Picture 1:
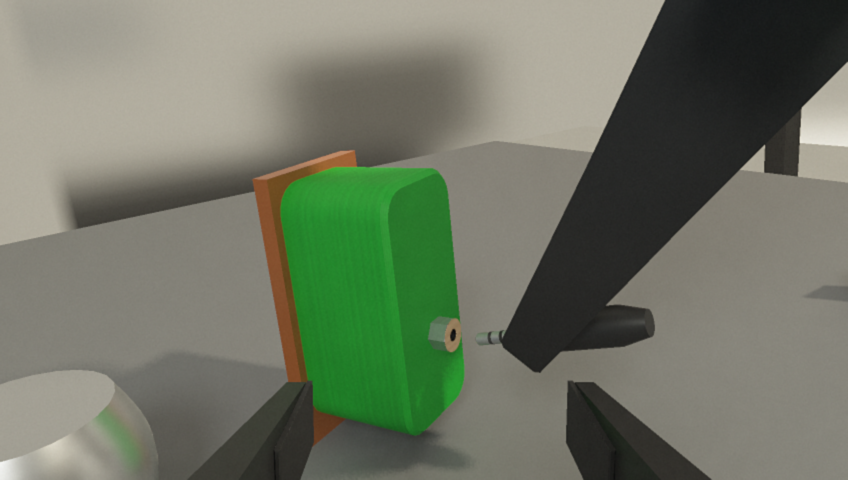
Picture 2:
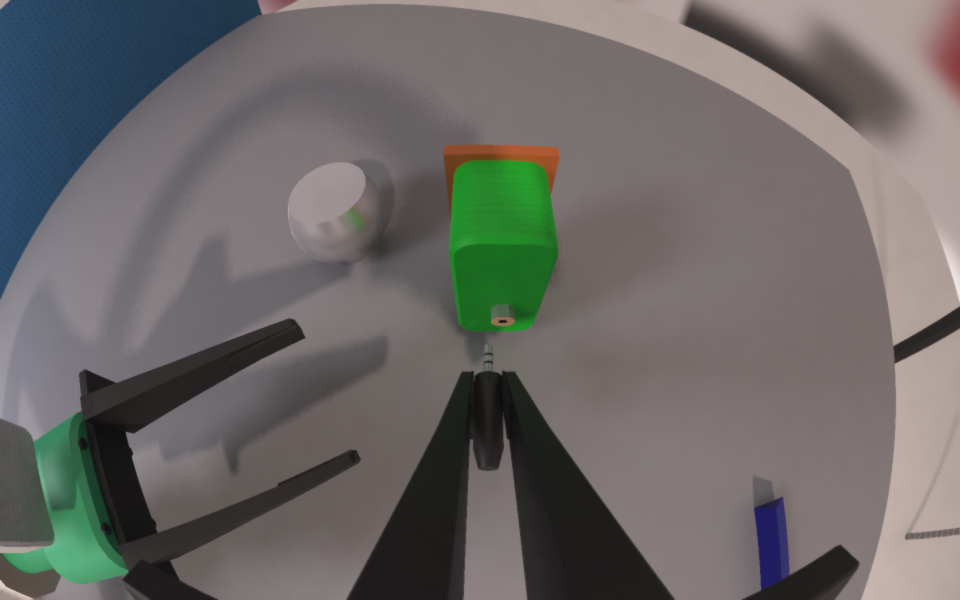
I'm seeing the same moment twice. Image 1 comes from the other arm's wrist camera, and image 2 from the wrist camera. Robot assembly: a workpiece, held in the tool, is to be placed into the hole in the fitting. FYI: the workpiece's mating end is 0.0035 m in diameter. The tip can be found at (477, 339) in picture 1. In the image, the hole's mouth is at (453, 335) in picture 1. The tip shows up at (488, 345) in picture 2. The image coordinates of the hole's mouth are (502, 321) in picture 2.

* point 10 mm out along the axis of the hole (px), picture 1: (483, 340)
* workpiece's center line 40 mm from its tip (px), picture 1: (617, 325)
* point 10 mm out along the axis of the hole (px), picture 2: (503, 344)
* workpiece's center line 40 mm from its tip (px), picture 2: (488, 445)
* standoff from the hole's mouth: 11.4 mm
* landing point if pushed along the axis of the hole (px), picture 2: (488, 318)
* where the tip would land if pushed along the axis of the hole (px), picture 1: (441, 333)
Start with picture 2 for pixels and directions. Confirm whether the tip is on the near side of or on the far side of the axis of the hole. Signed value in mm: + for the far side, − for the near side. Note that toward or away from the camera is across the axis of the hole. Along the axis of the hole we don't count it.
-3.5
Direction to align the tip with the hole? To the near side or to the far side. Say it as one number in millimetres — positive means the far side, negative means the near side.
3.5
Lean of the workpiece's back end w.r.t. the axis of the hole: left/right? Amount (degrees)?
0°
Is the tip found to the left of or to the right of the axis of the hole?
left
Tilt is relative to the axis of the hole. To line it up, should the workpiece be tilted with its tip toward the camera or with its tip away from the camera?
Tilt it 14° with its tip toward the camera.
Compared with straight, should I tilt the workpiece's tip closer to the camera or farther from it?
Closer to the camera.
